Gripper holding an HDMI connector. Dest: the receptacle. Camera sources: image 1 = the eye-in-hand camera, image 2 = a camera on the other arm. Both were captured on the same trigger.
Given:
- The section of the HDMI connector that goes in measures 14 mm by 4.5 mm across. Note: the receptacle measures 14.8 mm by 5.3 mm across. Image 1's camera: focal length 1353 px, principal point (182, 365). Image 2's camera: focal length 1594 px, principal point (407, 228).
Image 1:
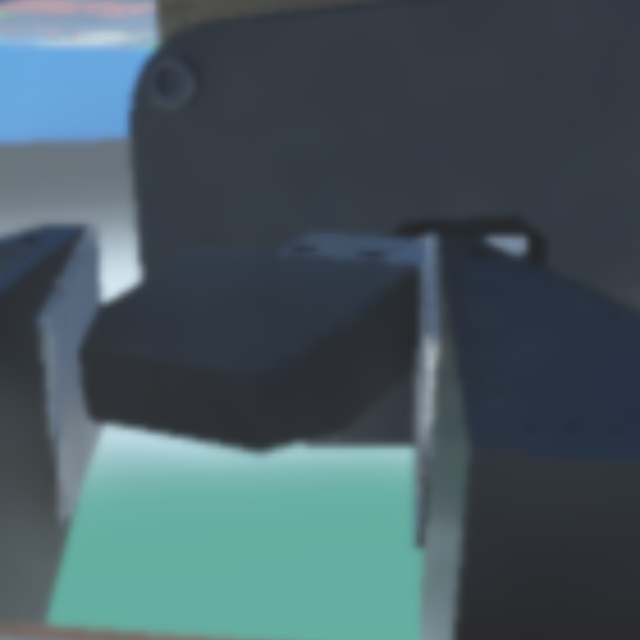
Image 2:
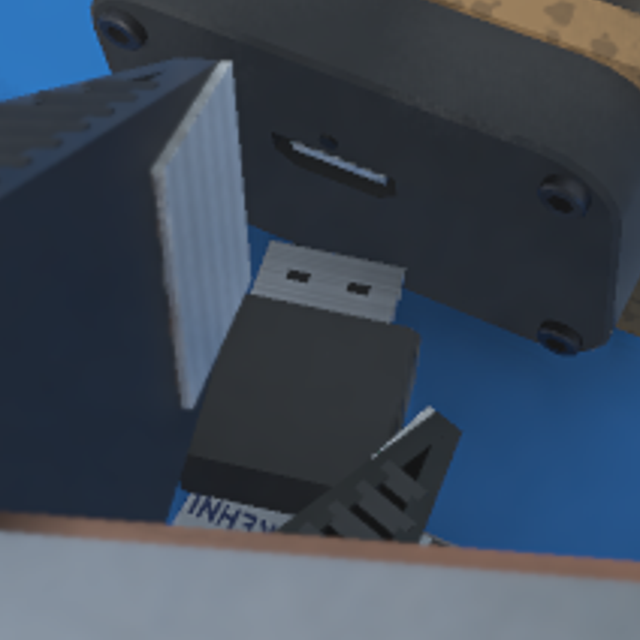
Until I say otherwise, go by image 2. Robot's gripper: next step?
Tilt the HDMI connector's tail end 9 degrees left and 20 degrees away from the camera, pivoting on its leading end. Twist it 4 degrees counterclockwise, as seen from its tail end. Move the HDMI connector 5.5 mm left and 2.1 mm away from the camera. Then guide it straight in.
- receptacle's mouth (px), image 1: (461, 248)
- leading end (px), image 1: (365, 259)
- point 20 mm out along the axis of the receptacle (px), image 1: (409, 266)
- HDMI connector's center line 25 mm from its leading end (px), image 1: (195, 380)
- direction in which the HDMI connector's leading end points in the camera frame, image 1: [0.58, -0.40, 0.71]
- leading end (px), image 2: (337, 267)
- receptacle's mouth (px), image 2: (334, 168)
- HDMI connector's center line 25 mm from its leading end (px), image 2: (273, 460)
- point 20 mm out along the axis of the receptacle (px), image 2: (241, 320)
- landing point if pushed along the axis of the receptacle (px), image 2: (384, 188)
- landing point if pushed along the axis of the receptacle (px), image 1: (395, 251)
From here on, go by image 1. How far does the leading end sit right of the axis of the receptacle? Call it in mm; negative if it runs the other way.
-5.9
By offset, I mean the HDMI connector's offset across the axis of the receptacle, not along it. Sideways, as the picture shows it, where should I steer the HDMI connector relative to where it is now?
Further right
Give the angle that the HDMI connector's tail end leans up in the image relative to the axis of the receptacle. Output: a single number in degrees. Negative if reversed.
-16
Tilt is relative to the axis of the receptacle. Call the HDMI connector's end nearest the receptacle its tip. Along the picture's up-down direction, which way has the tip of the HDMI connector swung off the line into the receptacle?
Upward
